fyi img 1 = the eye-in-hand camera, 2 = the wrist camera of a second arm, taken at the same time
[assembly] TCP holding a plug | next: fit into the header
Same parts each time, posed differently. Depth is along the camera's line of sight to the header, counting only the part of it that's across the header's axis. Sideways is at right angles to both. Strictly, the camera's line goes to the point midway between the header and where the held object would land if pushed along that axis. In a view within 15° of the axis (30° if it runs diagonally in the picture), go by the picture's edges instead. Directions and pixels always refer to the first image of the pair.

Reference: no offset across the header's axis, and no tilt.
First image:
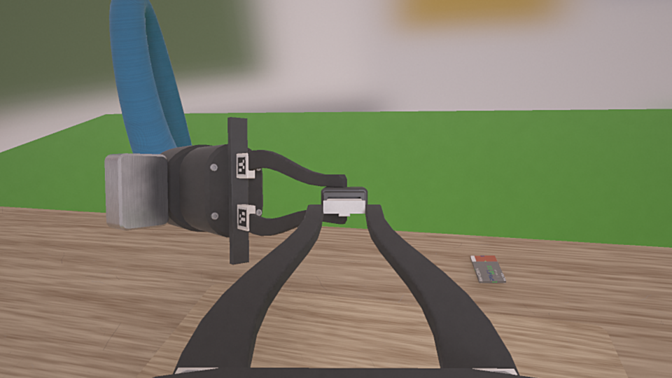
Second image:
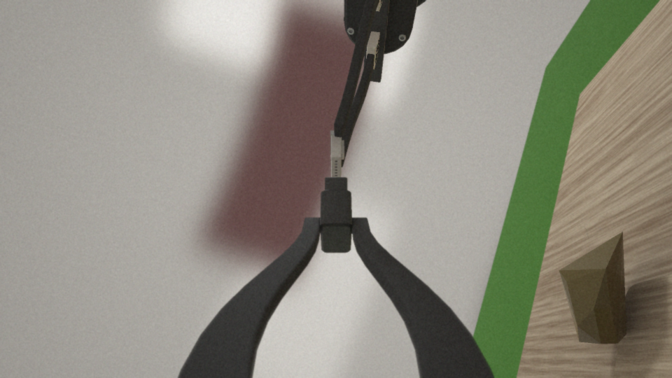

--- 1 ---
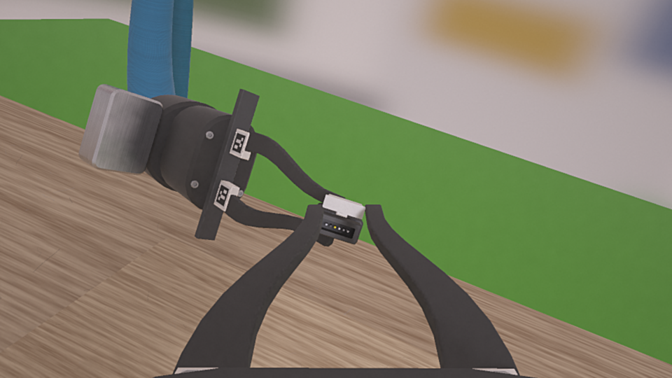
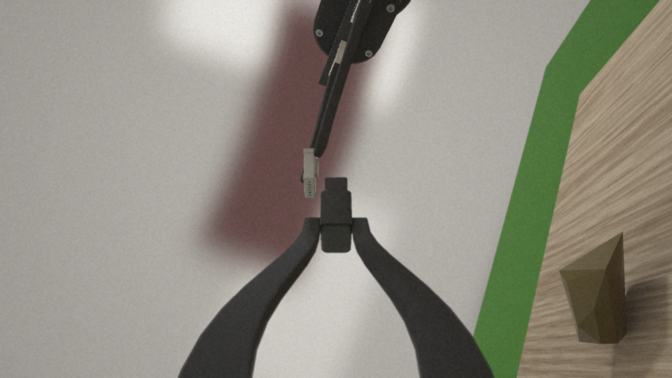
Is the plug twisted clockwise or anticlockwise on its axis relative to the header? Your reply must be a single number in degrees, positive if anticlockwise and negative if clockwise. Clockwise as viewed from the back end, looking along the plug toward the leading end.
1

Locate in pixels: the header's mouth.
(337, 228)

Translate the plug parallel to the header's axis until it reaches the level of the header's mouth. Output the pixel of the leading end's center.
(343, 203)

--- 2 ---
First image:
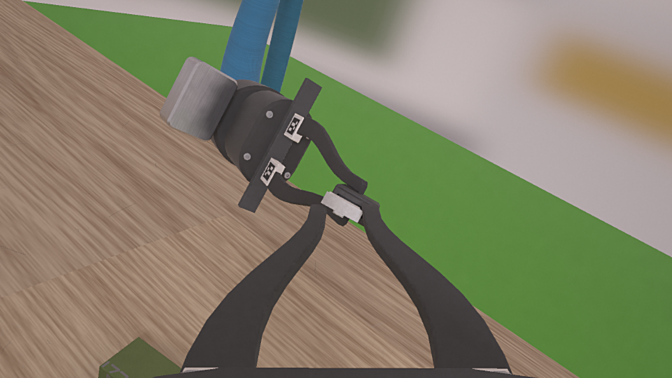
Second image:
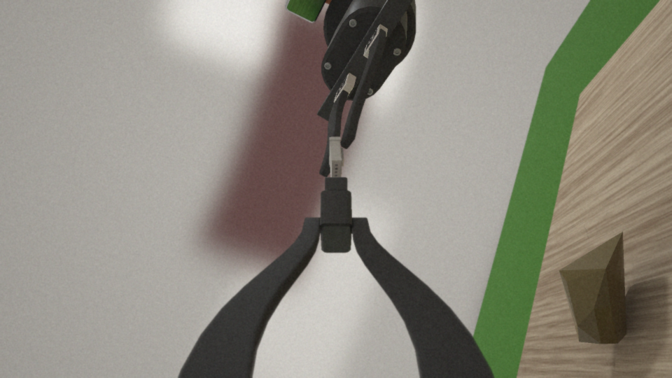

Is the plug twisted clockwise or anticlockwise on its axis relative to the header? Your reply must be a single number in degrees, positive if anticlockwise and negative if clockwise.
0

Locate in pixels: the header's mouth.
(349, 205)

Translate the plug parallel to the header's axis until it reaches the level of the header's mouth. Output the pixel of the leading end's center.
(344, 203)

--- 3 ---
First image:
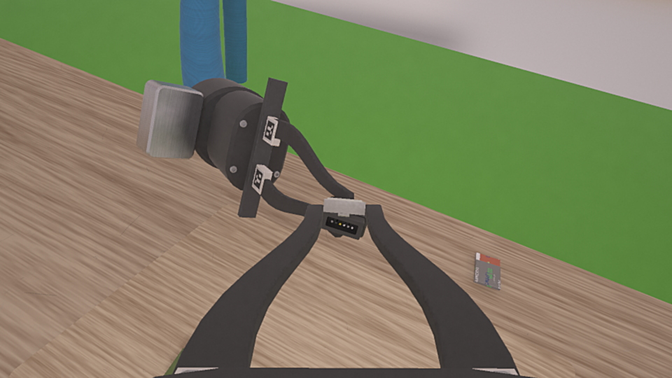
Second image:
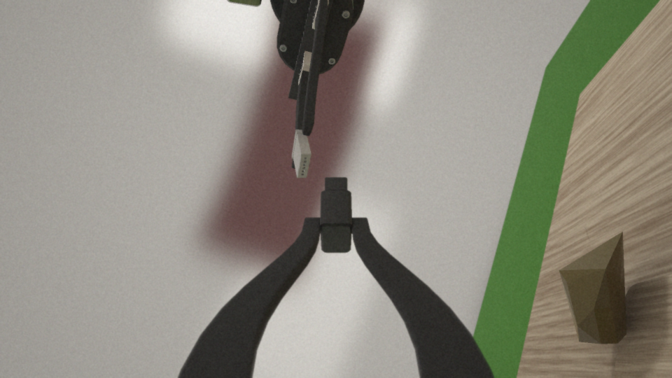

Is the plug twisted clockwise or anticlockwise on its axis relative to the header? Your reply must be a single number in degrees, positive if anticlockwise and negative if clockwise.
12

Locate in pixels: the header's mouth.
(341, 225)

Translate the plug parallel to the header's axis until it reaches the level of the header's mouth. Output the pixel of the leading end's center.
(347, 197)
